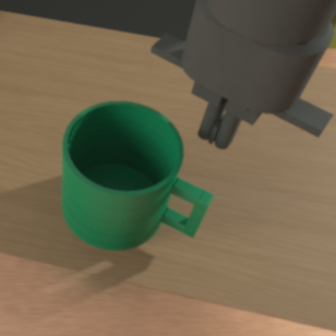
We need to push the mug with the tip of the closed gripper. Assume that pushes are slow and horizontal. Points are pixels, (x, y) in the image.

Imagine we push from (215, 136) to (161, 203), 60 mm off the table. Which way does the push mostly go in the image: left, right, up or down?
down

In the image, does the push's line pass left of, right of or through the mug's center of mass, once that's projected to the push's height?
Right of it

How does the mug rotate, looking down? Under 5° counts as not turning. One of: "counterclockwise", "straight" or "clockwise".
clockwise
